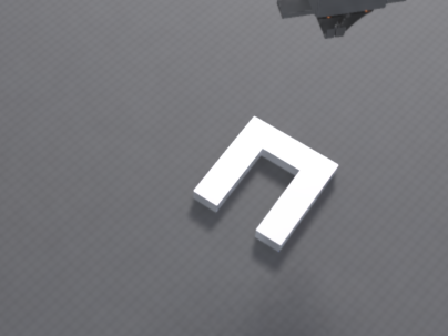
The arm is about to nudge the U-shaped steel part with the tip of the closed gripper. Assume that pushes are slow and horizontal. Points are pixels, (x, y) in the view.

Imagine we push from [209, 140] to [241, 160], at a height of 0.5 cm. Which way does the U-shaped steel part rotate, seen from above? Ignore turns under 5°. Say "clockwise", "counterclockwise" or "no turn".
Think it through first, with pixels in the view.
In the view, it goes mostly right.
The center of mass is at [269, 176].
The push's line passes through the center of mass.
Pushing right, through the center of mass, slides it with almost no turn.
Answer: no turn
